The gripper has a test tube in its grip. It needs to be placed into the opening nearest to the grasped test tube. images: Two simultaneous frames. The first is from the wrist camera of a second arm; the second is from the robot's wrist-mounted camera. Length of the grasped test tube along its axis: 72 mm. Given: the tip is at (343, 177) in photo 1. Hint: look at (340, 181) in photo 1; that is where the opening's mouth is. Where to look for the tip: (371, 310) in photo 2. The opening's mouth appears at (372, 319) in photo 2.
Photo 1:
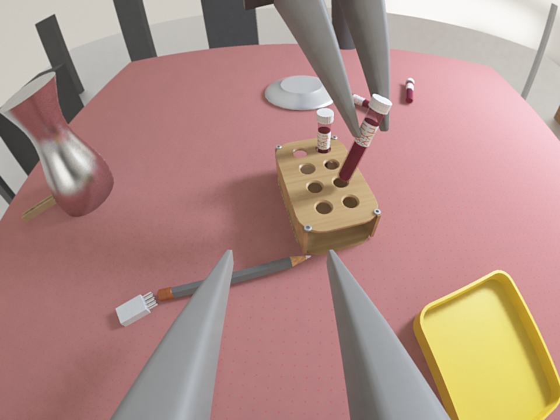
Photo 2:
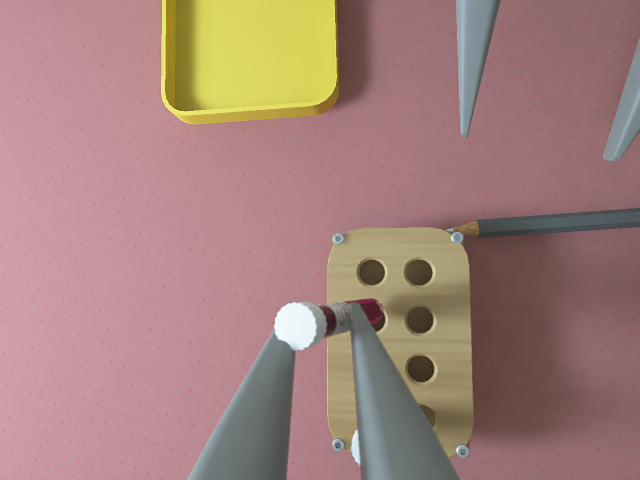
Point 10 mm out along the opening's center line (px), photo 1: (341, 172)
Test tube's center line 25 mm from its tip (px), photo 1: (356, 153)
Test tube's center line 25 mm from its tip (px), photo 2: (351, 315)
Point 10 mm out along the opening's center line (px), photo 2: (371, 321)
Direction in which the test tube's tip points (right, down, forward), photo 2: [0.43, 0.08, 0.90]
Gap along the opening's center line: 9.1 mm
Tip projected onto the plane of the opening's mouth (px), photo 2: (372, 309)
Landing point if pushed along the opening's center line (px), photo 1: (342, 185)
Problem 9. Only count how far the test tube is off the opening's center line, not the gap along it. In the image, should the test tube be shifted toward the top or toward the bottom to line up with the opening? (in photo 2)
Toward the bottom
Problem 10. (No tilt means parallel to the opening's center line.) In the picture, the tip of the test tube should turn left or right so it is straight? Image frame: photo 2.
left
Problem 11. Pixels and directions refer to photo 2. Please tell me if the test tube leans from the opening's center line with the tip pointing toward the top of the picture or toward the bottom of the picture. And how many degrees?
0.6° up
